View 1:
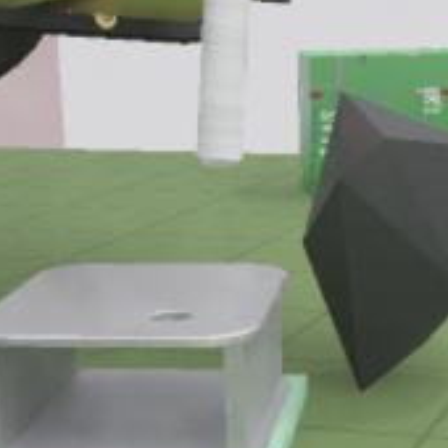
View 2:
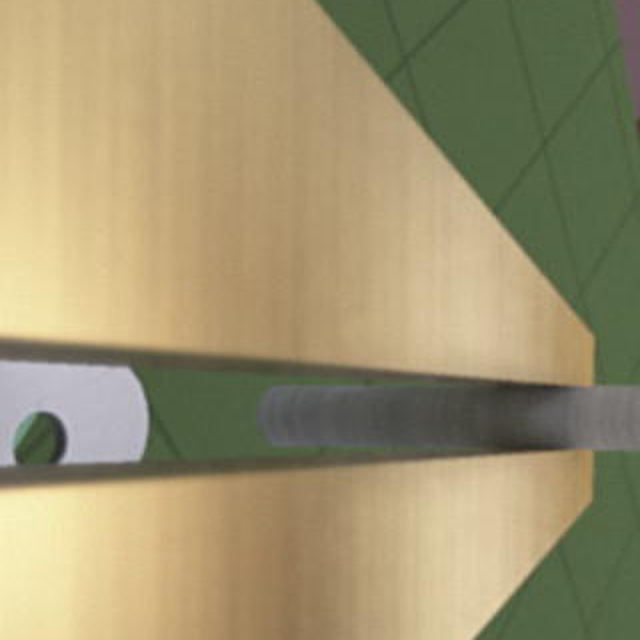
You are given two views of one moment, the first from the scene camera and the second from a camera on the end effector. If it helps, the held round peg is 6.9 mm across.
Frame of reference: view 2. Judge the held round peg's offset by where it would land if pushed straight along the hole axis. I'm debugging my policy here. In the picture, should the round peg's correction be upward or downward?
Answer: Downward

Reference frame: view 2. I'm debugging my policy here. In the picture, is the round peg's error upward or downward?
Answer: Upward

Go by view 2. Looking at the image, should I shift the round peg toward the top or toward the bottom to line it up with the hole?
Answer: Shift it toward the bottom of the image.

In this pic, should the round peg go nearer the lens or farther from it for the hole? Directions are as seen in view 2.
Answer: Nearer

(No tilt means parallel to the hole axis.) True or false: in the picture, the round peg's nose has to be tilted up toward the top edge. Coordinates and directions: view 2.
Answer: True

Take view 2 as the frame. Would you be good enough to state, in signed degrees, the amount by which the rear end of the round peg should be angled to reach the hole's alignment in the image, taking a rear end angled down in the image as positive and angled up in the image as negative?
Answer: +5.4°

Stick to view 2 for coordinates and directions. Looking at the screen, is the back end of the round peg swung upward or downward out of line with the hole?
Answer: upward
